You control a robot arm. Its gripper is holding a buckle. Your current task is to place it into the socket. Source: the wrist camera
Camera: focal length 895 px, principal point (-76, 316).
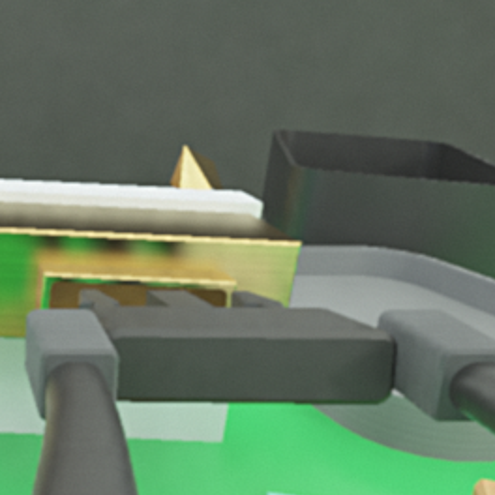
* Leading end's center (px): (163, 309)
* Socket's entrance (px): (137, 304)
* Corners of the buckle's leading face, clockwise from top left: (79, 289), (250, 290), (247, 329), (78, 327)
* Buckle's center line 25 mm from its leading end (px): (198, 333)
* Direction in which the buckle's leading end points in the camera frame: [0.03, -0.17, 0.99]
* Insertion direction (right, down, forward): [0.00, -0.31, 0.95]
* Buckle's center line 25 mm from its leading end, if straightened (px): (202, 355)
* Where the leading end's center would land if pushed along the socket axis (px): (147, 289)

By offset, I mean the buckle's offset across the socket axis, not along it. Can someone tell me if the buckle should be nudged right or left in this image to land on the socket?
It should be nudged left.

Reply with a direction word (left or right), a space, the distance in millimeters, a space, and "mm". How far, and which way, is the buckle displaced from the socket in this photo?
right 2 mm

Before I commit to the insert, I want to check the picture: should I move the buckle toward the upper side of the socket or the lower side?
Move it toward the lower side in the picture.

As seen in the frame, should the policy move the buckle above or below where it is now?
Below

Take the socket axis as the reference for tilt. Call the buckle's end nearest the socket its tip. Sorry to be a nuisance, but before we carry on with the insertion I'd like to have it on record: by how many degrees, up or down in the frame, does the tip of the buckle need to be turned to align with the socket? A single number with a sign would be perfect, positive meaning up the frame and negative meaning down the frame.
+8.7°

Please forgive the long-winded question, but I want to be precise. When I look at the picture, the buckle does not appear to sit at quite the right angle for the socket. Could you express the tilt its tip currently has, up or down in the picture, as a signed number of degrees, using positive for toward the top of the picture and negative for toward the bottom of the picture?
-8.7°

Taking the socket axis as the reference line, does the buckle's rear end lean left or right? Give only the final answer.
Left

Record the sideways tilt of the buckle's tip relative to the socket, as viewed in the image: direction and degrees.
Right, 2.0°

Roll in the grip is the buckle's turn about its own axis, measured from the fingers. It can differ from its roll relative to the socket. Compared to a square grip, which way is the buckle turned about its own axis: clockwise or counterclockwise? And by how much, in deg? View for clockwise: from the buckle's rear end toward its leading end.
0.1 degrees clockwise

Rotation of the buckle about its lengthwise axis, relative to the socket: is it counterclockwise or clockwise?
Counterclockwise

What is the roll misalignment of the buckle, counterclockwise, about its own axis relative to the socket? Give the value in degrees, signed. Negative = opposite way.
2.8
